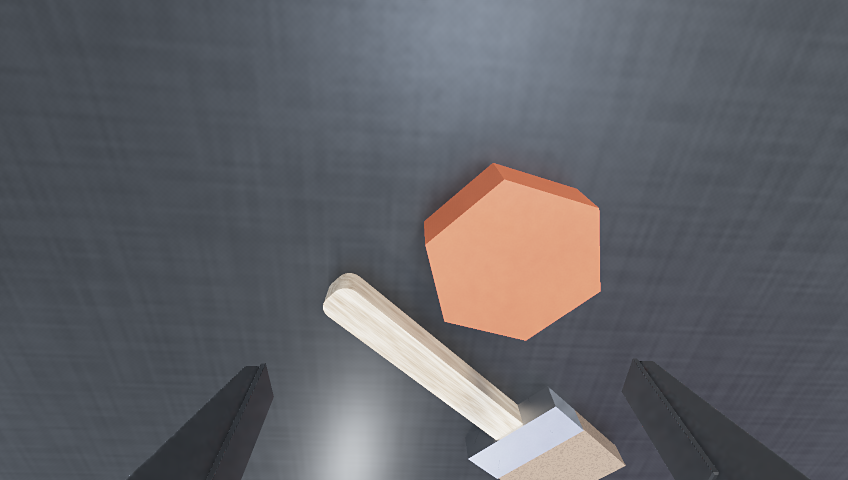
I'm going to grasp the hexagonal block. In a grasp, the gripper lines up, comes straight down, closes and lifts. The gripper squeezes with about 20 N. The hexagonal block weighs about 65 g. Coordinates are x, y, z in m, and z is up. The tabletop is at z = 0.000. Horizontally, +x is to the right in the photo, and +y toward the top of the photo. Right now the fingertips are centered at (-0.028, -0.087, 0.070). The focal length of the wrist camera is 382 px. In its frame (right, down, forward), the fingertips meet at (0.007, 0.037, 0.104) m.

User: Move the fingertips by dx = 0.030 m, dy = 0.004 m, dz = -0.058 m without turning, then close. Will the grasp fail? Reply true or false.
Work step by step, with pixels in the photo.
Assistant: Open fingertips: (391, 258) and (629, 257)
Their height above the table: 0.012 m
Way in: clear.
The fingers overlap it by 0.009 m from their tips.
Width at the pads: 0.067 m
Once gripped, the pads press on it about 15° from head-on.
Weight: about 65 g
Center of mass: (510, 255), 0.001 m horizontally from the middle of where it's gripped
The pads can hold that.
Answer: false

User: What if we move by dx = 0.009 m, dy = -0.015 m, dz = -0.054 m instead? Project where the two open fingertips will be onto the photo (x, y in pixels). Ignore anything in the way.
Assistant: (343, 304) and (575, 302)

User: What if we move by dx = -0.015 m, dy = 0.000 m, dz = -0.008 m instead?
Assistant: (227, 358) and (562, 354)
